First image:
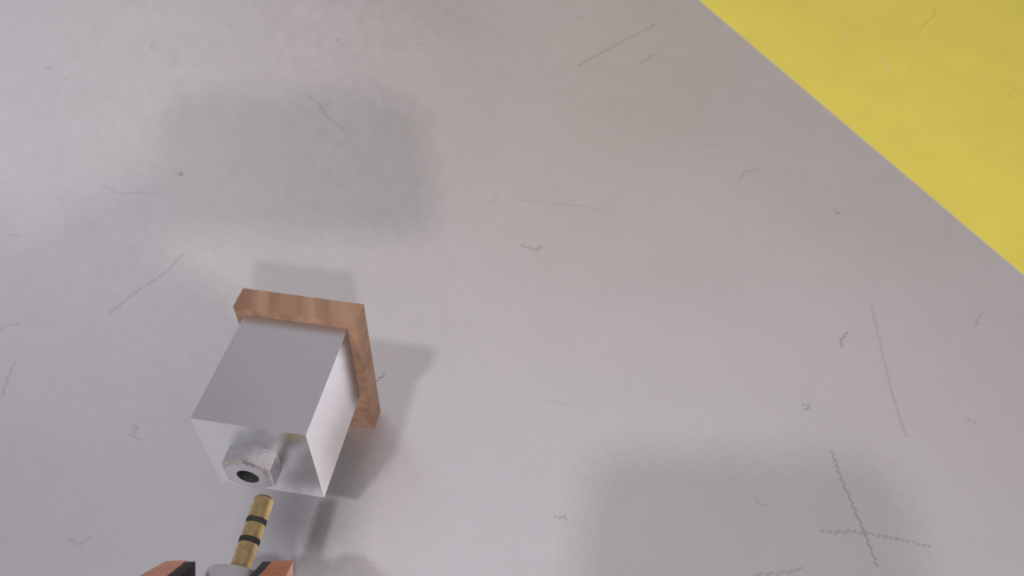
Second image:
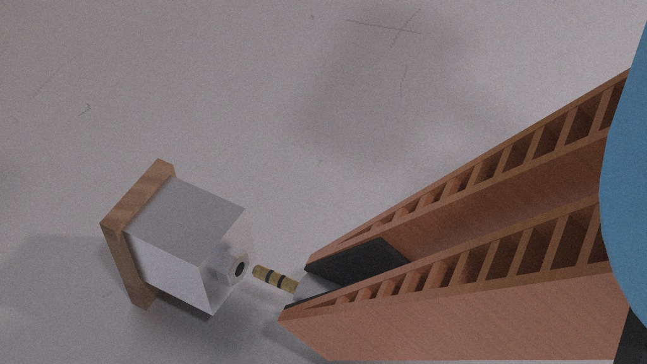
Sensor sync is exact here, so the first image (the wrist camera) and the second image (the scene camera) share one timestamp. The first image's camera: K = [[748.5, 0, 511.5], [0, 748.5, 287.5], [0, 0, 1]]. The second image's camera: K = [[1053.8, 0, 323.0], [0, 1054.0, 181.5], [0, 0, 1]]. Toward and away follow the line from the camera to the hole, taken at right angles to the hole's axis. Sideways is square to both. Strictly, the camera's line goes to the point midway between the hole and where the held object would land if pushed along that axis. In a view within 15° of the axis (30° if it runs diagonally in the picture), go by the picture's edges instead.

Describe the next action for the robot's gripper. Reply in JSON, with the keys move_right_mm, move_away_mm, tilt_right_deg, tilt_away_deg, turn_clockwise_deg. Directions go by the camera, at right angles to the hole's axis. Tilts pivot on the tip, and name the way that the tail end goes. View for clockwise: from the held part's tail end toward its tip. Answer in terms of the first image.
{"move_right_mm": -4.1, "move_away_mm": -1.5, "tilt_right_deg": -3, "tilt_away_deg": -1, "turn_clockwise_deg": 0}
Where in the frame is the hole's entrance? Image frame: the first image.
x=247, y=476
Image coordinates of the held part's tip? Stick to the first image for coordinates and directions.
x=264, y=497
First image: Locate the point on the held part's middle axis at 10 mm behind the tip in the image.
x=245, y=552
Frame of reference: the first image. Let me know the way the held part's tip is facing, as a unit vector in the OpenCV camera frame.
[0.10, -0.74, 0.66]
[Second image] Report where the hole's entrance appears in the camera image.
x=239, y=269
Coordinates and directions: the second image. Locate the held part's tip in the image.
x=254, y=269
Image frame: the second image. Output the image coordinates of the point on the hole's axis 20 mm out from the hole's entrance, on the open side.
x=306, y=301
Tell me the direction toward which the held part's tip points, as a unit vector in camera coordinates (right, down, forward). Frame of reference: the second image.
[-0.87, -0.35, 0.35]
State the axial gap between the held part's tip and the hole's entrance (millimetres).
2.0 mm
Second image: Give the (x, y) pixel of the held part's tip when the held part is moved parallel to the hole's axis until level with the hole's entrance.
x=248, y=266
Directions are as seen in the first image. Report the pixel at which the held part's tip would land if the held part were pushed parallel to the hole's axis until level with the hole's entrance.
x=268, y=487
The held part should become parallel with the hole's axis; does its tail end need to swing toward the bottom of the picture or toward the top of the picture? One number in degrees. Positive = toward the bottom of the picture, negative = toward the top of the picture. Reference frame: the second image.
1
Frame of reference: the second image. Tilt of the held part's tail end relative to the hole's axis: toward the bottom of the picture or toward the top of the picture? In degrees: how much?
Up, 1 deg
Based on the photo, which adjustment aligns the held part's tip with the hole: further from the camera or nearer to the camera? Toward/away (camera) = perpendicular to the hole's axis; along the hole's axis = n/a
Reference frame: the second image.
Nearer
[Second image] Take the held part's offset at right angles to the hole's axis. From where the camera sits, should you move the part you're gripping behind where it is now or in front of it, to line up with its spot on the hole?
In front
